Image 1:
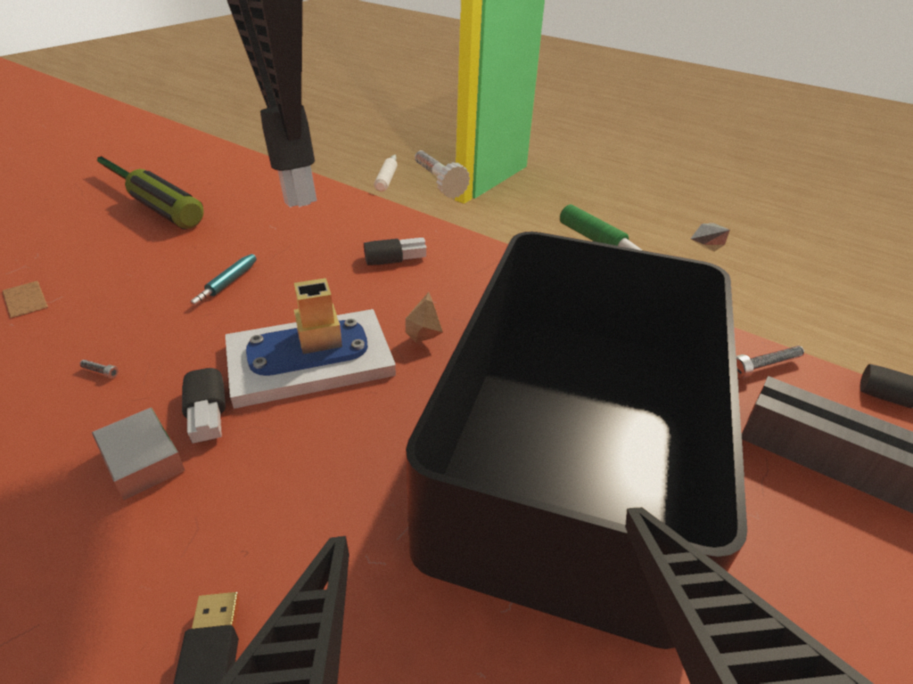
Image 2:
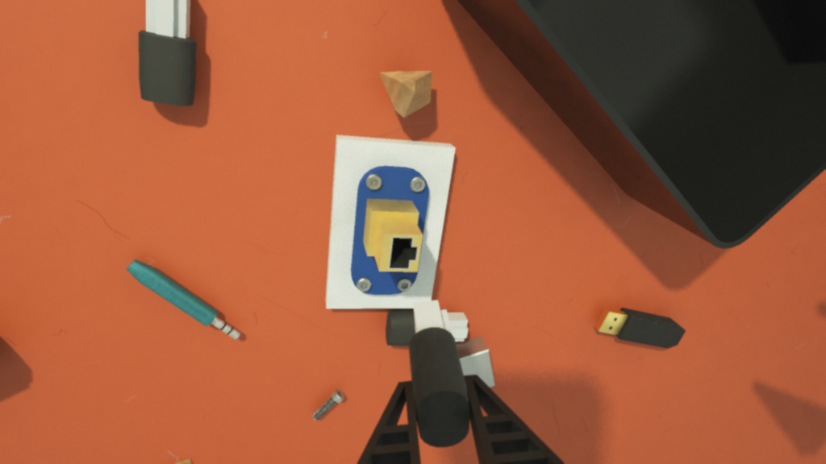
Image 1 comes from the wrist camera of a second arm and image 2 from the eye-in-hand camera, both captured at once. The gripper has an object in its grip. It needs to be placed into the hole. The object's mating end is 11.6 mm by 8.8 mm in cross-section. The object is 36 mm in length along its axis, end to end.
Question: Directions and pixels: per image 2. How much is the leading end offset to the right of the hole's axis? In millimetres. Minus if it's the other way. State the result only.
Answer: -0.5
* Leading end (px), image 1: (300, 202)
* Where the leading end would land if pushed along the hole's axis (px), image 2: (398, 251)
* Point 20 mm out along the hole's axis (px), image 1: (306, 249)
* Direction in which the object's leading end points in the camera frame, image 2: [-0.08, -0.43, 0.90]
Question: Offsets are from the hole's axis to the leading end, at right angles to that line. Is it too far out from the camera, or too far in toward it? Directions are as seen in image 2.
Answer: Too far in toward the camera, 0.8 mm.
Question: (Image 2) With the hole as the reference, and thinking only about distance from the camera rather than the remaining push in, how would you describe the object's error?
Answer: Closer to the camera than the target
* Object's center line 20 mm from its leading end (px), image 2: (434, 367)
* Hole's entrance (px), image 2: (400, 253)
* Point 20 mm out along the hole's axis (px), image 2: (412, 281)
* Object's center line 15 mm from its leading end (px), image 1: (293, 165)
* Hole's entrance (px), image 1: (312, 288)
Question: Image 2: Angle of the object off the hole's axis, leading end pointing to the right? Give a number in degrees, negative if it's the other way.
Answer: 8
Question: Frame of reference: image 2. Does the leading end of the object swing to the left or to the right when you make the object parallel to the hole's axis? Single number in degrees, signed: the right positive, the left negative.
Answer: -8
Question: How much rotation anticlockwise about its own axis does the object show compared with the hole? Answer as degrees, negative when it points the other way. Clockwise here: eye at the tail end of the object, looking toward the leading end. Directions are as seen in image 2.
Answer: 11
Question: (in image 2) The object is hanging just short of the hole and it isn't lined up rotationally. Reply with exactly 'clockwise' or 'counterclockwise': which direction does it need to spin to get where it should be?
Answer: clockwise
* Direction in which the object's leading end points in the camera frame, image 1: [0.05, 0.83, 0.55]
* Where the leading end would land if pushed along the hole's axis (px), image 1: (313, 287)
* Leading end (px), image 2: (426, 318)
